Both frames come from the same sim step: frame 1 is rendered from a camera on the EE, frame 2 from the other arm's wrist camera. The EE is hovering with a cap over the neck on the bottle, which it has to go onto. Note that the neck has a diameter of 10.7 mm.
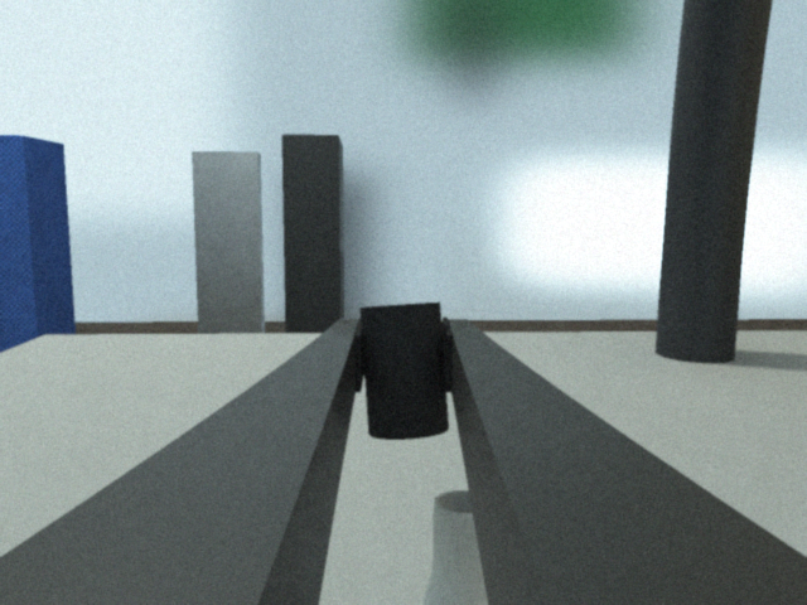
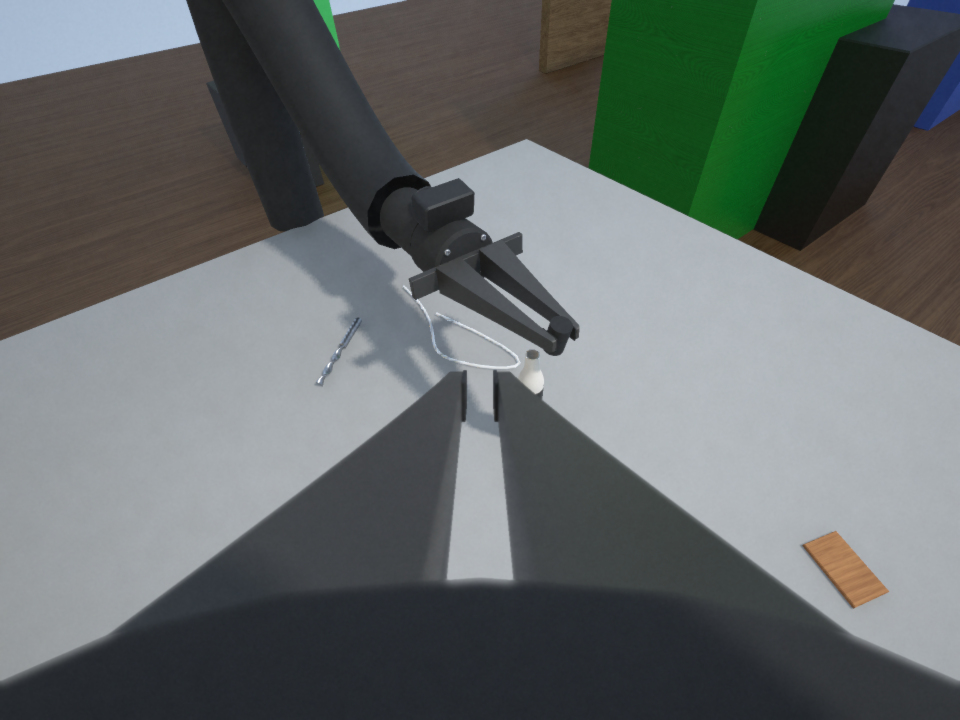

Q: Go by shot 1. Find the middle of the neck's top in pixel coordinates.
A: (463, 501)
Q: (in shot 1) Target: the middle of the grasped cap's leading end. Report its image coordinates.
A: (408, 432)
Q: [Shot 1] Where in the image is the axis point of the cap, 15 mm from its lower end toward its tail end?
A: (403, 353)
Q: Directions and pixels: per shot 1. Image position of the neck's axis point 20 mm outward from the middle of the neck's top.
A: (465, 392)
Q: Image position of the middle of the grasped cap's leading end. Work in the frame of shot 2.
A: (552, 347)
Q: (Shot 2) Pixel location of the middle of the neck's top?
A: (532, 354)
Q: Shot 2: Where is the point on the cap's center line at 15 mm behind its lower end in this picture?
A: (558, 333)
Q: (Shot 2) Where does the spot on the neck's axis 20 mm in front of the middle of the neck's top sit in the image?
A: (533, 334)
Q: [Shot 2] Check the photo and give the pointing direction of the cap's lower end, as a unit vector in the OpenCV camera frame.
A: [-0.11, 0.60, 0.79]
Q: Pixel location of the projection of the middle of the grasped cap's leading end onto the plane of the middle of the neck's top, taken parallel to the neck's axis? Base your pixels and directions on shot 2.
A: (551, 356)
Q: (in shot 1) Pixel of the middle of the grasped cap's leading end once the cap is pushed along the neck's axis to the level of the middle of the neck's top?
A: (408, 479)
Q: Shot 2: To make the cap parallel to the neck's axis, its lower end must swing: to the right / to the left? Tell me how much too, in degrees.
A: 9° right
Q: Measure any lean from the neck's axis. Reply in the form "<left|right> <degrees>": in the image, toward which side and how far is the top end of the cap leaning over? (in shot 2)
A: right 9
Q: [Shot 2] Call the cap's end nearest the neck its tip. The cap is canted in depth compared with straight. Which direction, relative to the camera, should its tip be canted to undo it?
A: Toward the camera
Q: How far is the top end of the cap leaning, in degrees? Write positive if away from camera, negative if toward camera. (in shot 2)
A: -4°
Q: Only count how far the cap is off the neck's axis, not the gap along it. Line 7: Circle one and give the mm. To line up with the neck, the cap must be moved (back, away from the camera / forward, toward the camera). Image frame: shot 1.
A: Forward, toward the camera, 9.2 mm
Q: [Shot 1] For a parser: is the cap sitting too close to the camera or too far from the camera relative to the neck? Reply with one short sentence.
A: It is too far from the camera.
